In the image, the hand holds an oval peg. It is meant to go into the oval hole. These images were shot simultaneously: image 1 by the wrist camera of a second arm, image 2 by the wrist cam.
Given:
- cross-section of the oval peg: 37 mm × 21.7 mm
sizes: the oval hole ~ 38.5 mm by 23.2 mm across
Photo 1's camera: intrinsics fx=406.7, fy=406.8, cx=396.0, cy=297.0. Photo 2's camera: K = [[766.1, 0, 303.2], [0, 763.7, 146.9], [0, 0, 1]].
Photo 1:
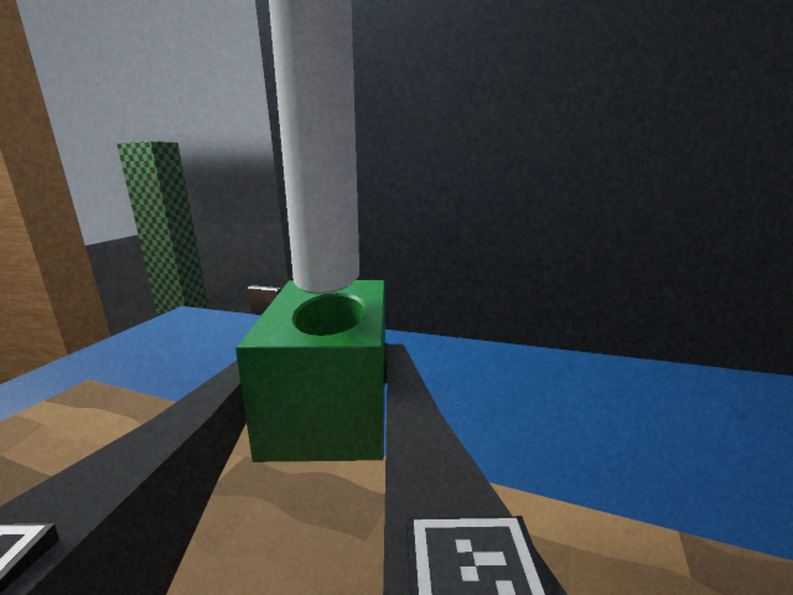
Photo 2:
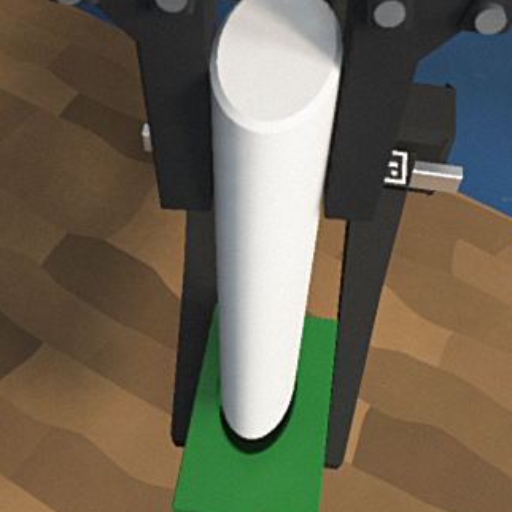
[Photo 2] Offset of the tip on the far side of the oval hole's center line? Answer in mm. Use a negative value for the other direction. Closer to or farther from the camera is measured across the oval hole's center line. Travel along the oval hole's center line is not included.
-1.4
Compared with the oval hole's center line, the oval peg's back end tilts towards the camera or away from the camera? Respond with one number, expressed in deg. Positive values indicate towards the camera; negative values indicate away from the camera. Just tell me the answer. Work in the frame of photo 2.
-1
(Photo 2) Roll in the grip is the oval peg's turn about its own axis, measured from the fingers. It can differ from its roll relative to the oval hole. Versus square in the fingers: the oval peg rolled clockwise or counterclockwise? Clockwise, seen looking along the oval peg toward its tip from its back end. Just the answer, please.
Clockwise
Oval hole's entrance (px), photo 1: (330, 311)
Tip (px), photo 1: (327, 277)
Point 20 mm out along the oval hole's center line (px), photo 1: (326, 255)
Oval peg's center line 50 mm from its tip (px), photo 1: (318, 118)
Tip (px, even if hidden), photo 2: (258, 378)
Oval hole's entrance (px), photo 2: (256, 389)
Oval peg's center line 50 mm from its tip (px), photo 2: (263, 296)
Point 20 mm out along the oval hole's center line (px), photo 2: (258, 362)
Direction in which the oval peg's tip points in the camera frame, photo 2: [-0.07, 0.64, 0.76]
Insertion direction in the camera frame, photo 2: [-0.07, 0.63, 0.77]
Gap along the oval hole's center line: 11.9 mm
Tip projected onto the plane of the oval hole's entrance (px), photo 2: (257, 393)
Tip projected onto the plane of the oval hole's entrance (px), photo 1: (329, 309)
